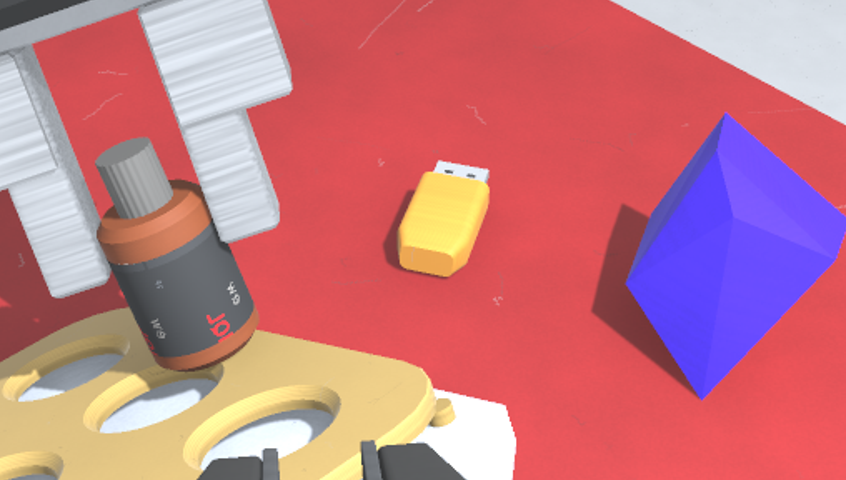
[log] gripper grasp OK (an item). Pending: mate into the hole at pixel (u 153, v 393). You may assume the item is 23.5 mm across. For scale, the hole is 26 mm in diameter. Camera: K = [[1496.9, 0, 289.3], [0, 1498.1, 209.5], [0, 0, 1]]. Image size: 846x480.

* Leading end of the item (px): (210, 344)
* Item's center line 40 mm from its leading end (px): (134, 178)
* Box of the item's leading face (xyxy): [167, 318, 253, 372]
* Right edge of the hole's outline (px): (213, 369)
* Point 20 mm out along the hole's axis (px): (118, 304)
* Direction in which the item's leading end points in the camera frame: [0.35, 0.86, 0.38]
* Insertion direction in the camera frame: [0.32, 0.90, 0.28]
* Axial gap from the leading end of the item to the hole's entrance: 1.2 mm
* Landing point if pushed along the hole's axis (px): (212, 349)
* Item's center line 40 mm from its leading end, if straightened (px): (143, 168)
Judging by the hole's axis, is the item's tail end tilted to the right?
No
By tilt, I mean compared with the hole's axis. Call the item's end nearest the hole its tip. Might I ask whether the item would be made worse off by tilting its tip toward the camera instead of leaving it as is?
No
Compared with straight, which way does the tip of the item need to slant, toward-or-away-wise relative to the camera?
Toward the camera
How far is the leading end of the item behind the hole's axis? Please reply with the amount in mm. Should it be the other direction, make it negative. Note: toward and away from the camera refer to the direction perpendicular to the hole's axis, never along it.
11.0
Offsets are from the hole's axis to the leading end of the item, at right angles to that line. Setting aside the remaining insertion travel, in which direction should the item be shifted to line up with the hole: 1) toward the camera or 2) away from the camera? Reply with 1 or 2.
1
